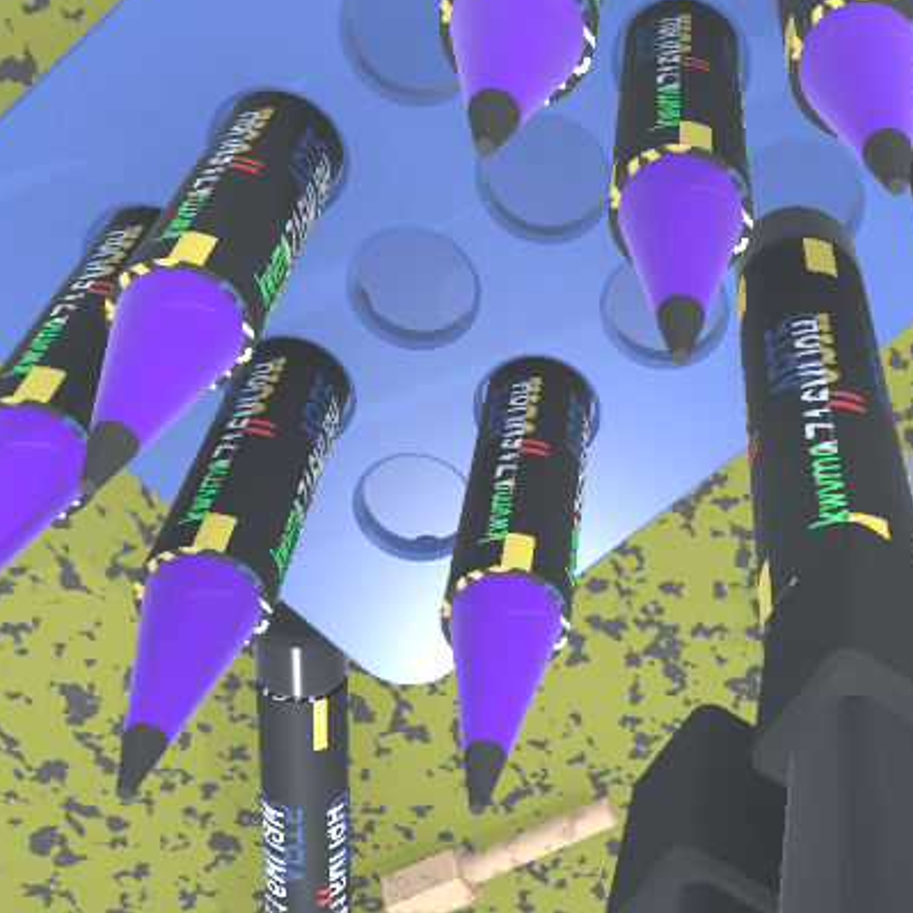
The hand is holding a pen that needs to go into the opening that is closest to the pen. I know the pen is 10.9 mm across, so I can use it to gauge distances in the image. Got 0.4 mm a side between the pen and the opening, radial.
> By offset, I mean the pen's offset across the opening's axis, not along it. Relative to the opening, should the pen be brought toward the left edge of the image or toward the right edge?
It should be brought toward the right edge.

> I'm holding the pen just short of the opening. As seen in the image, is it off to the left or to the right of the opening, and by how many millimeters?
To the left, 1 mm

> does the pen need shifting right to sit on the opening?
yes

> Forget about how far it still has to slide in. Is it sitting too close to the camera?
Yes

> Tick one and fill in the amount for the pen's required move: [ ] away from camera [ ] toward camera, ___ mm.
Away from camera, 2 mm

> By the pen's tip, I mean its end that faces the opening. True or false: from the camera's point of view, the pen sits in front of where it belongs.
True
